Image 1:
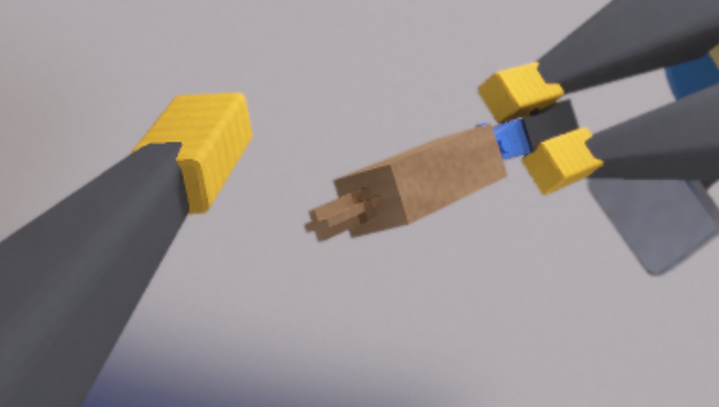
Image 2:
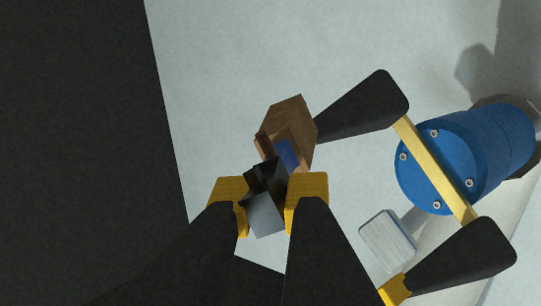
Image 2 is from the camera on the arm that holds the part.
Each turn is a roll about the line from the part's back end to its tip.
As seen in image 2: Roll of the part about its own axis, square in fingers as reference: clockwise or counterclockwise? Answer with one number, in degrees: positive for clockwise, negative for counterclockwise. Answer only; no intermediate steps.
-20
